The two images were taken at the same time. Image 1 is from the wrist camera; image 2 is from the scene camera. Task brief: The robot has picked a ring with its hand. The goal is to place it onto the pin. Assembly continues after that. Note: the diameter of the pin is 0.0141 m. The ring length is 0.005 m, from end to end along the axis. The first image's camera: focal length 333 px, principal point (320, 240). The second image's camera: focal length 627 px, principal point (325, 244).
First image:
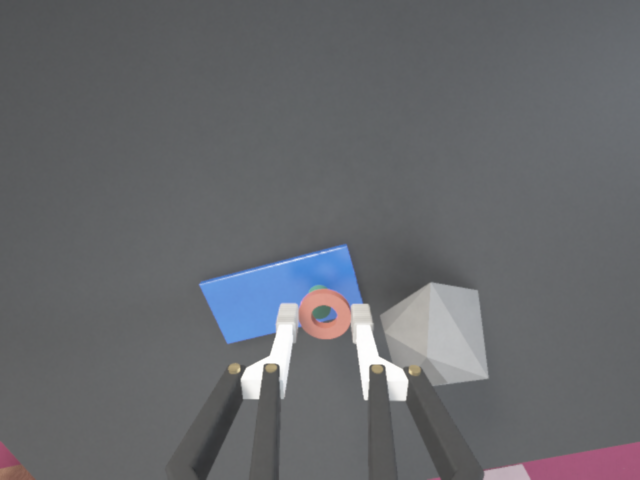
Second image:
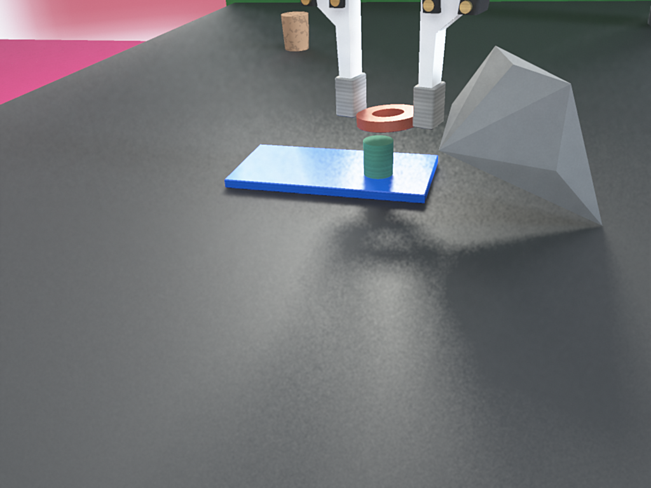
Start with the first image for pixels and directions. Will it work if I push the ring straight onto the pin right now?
Not yet. Swing the ring's rear end 5° right, pivoting on its leading end. Shift the ring 4 mm left and 3 mm to the far side. Then push it straight on.
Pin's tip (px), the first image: (318, 309)
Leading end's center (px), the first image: (325, 311)
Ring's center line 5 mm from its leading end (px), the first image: (324, 316)
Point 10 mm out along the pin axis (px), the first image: (318, 319)
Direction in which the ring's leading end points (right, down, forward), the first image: [0.10, -0.34, 0.93]
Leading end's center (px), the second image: (388, 123)
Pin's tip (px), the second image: (378, 140)
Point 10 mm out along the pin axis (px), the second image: (378, 119)
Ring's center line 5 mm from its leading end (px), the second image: (388, 112)
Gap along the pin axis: 8 mm
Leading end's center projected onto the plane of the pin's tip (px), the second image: (388, 139)
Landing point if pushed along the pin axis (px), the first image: (325, 304)
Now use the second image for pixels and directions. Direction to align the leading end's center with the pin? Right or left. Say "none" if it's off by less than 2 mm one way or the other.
Left
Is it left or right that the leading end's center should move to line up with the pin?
Left
